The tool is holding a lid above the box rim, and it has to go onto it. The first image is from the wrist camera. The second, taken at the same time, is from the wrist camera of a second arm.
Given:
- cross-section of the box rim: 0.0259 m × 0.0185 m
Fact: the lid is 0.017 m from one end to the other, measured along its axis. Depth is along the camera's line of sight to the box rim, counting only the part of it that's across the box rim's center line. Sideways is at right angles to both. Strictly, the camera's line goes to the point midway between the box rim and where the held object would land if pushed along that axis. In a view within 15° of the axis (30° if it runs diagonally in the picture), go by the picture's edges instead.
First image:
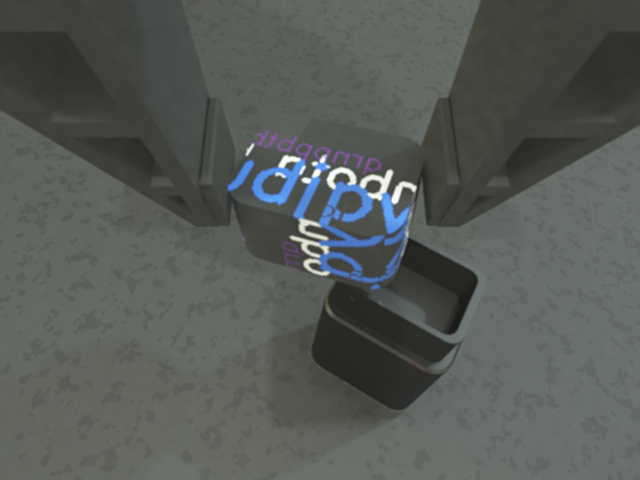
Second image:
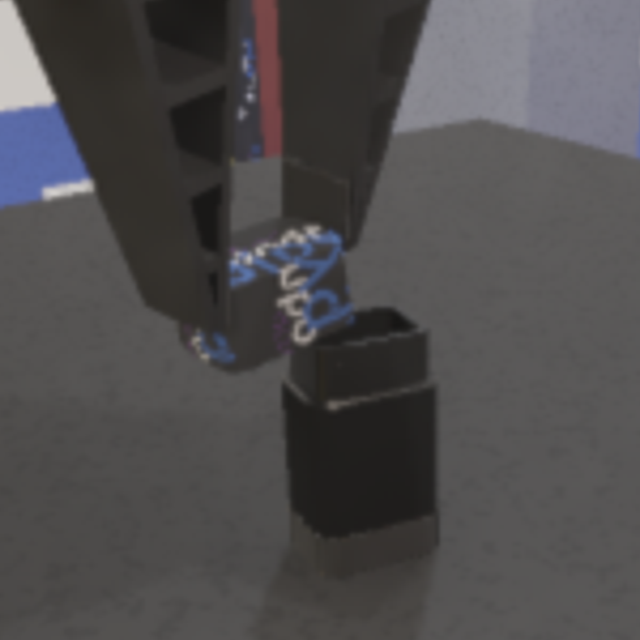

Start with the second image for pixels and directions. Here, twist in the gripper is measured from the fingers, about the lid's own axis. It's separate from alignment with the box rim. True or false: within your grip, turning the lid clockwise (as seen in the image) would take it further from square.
True
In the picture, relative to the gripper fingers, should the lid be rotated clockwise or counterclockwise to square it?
It should be rotated counterclockwise.
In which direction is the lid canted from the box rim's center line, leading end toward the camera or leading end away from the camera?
away
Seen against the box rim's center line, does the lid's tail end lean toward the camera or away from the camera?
toward
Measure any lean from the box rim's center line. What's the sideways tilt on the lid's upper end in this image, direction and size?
Left, 8°
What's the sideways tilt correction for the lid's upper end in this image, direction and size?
Right, 8°
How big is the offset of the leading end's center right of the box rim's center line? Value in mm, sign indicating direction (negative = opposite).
-18
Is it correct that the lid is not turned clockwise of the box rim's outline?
Yes
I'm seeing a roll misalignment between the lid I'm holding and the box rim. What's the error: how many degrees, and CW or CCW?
10° CCW
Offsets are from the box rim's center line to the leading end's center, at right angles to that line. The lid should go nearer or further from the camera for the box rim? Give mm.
Further, 8 mm.
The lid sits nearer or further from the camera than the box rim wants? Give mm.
Nearer, 8 mm.
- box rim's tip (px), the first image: (415, 277)
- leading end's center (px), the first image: (329, 226)
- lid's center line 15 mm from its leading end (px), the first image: (327, 174)
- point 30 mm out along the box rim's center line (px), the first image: (472, 181)
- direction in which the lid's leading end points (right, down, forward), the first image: [0.04, 0.59, 0.81]
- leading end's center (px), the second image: (268, 330)
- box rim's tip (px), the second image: (357, 325)
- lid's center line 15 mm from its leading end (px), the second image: (252, 260)
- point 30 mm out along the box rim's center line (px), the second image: (352, 180)
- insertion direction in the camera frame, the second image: [-0.02, 0.85, 0.53]
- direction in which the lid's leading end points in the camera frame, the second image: [0.11, 0.79, 0.61]
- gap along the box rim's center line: 3 mm
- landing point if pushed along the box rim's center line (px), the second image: (269, 342)
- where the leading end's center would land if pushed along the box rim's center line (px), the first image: (328, 233)
